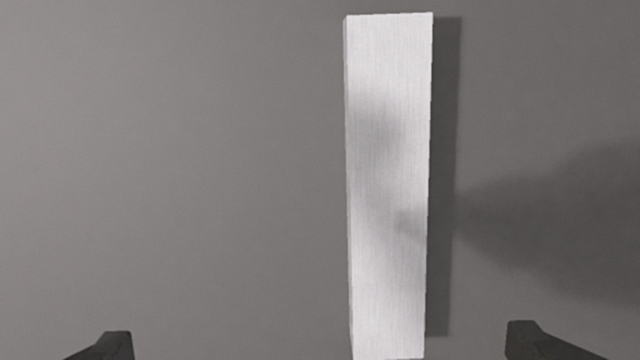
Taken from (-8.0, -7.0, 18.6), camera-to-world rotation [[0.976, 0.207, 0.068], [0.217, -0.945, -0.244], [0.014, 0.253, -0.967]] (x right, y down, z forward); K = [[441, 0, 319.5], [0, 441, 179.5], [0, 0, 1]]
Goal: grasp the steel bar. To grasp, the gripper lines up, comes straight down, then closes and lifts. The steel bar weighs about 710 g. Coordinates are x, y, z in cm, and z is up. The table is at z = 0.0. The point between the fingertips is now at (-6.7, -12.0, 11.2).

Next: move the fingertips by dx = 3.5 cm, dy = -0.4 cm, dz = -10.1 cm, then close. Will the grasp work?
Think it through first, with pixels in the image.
Open fingertips: (312, 220) and (481, 216)
Their height above the table: 1.1 cm
Way in: clear.
The fingers overlap it by 1.1 cm from their tips.
Width at the pads: 2.9 cm
Once gripped, the pads press on it head-on.
Weight: about 710 g
Center of mass: (384, 196), 1.0 cm horizontally from the middle of where it's gripped
The pads can hold that.
Answer: Yes
